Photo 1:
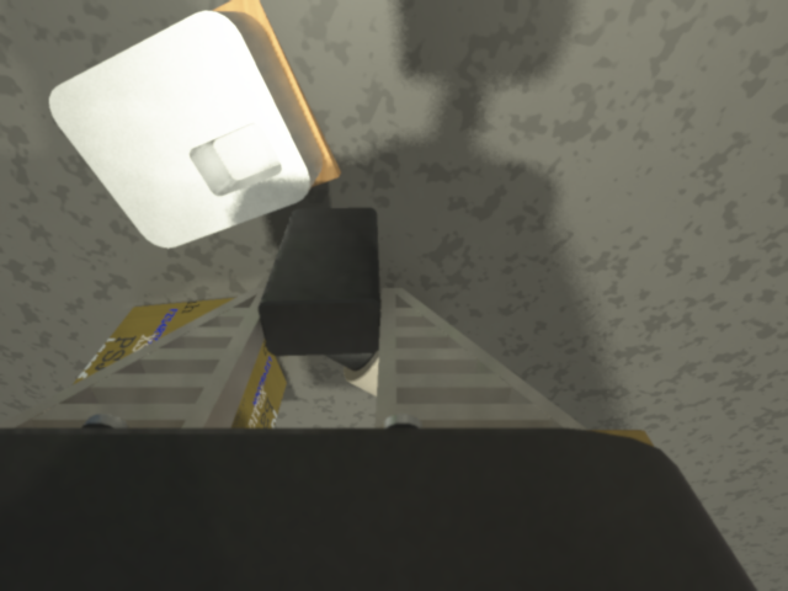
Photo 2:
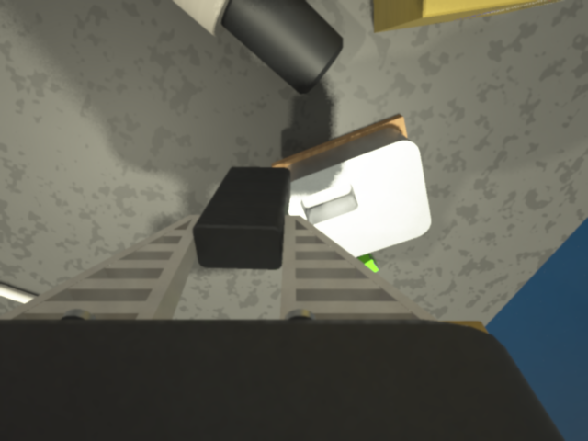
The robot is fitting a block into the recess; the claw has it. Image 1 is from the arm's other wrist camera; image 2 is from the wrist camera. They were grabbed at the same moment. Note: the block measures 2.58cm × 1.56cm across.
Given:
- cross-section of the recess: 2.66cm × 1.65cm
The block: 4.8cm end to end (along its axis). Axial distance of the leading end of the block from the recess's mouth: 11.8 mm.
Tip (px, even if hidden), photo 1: (336, 230)
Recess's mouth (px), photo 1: (235, 161)
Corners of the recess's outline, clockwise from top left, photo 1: (185, 151), (258, 119), (285, 171), (215, 198)
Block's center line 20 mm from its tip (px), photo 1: (331, 264)
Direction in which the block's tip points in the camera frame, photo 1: [-0.05, -0.58, 0.81]
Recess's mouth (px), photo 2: (329, 204)
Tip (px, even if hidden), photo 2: (260, 183)
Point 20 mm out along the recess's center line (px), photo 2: (336, 226)
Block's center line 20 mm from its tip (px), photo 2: (253, 205)
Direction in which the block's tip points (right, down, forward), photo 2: [0.05, -0.50, 0.86]
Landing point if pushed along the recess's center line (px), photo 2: (261, 173)
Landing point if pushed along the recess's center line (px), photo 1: (342, 215)

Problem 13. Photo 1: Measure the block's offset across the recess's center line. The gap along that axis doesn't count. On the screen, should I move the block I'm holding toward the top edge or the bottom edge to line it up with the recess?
top

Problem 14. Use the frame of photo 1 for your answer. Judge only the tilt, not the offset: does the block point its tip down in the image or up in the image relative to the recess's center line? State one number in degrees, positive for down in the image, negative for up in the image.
-1.3

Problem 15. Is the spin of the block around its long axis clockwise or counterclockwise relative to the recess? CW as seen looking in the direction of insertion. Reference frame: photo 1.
Clockwise

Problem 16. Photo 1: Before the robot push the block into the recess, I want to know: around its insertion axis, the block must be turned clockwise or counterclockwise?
Counterclockwise

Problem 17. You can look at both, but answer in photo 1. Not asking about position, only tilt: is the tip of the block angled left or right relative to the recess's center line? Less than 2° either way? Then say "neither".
Left

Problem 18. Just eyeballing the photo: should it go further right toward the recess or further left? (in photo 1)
It should go further left.

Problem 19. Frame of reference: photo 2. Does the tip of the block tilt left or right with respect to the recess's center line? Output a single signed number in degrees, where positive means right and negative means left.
5.6

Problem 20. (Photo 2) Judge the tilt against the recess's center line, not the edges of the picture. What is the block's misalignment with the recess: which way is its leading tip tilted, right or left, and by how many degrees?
Right, 5.6 degrees
